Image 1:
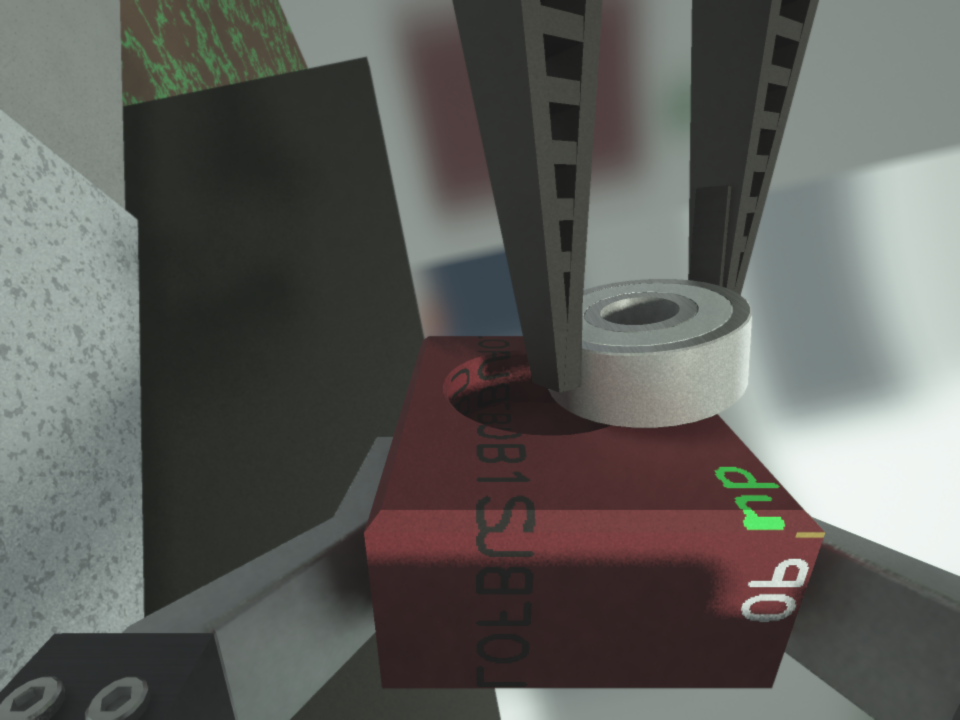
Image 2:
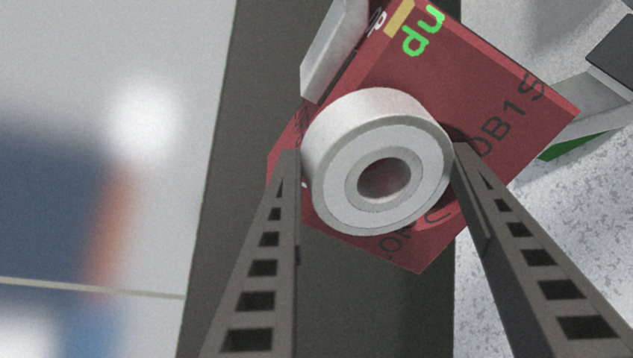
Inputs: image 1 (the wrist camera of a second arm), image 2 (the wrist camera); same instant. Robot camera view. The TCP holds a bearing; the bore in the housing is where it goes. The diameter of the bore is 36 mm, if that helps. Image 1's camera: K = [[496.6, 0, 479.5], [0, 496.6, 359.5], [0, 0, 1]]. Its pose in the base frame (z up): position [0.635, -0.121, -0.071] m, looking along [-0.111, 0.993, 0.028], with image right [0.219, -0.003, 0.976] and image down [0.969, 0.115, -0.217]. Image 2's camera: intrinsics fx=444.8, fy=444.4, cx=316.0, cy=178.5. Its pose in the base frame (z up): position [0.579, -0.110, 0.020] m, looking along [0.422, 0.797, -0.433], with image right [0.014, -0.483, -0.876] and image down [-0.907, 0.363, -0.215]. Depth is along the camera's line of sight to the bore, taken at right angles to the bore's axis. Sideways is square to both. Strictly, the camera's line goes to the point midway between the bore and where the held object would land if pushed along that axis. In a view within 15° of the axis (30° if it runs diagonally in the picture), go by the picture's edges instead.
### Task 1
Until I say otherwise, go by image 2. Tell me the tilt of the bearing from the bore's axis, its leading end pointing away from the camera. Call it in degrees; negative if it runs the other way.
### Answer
-7
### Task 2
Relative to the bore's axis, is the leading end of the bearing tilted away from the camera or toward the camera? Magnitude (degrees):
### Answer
Toward, 7 deg
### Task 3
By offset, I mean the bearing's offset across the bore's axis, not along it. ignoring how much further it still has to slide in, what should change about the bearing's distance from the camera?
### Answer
make it farther
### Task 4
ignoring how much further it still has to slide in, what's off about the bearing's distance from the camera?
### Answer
it's too close
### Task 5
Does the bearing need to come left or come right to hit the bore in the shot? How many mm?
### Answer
Right, 9.5 mm
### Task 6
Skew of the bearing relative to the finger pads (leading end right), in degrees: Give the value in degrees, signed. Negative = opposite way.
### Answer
-12
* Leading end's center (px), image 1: (641, 374)
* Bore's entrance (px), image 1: (538, 385)
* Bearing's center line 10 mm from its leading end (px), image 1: (639, 325)
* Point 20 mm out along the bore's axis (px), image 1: (543, 285)
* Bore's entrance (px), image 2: (416, 180)
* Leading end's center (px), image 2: (366, 151)
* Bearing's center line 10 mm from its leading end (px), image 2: (379, 173)
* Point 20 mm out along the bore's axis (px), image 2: (436, 226)
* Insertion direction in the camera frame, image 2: [-0.06, -0.55, 0.83]
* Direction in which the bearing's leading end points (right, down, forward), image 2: [-0.22, -0.59, 0.78]
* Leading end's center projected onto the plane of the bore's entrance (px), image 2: (365, 145)
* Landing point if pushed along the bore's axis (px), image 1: (639, 390)
